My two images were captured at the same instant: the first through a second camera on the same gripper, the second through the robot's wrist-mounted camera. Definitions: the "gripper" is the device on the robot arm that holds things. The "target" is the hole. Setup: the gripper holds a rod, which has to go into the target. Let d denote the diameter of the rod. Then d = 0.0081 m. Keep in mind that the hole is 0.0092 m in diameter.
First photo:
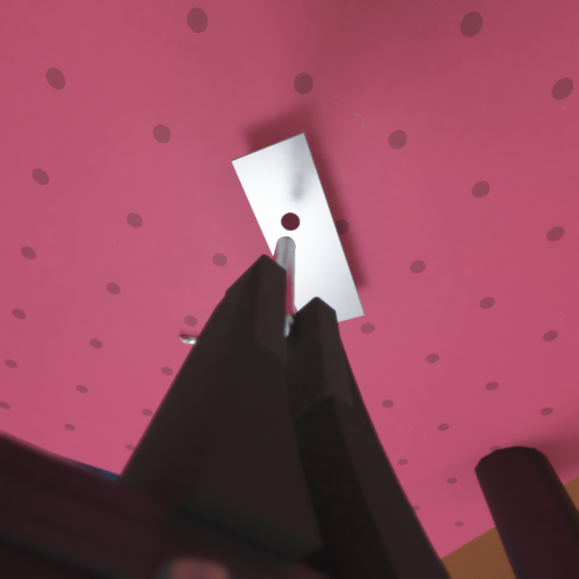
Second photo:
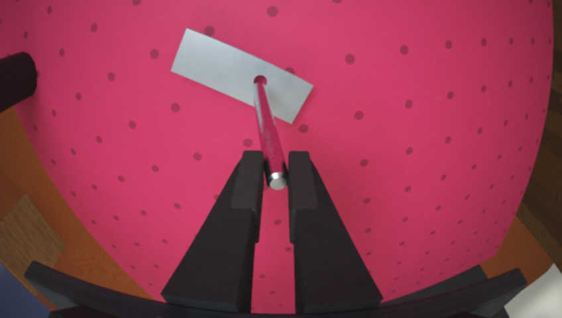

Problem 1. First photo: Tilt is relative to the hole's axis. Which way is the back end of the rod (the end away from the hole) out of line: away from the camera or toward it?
Toward it
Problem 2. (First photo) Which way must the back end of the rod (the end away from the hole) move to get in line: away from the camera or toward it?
Away from the camera
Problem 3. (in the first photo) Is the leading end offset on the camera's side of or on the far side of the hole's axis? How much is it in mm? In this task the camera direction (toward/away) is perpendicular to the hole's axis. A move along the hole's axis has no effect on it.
far side, 1 mm
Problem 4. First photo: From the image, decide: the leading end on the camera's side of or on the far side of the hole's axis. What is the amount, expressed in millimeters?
far side, 1 mm
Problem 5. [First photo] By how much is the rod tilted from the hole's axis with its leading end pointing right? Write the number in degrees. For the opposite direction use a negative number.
0
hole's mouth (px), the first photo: [290, 221]
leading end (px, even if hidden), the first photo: [285, 245]
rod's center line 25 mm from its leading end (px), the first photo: [283, 261]
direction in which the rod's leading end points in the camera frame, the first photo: [0.02, -0.34, 0.94]
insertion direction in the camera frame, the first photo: [0.05, -0.53, 0.85]
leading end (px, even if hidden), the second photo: [258, 87]
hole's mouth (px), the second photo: [260, 81]
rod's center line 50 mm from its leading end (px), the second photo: [268, 135]
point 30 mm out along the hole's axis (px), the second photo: [258, 92]
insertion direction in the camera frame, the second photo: [-0.03, -0.50, 0.86]
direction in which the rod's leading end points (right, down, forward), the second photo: [-0.16, -0.64, 0.75]
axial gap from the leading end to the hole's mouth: 23 mm
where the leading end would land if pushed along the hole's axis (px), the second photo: [260, 80]
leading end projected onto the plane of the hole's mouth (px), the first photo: [288, 223]
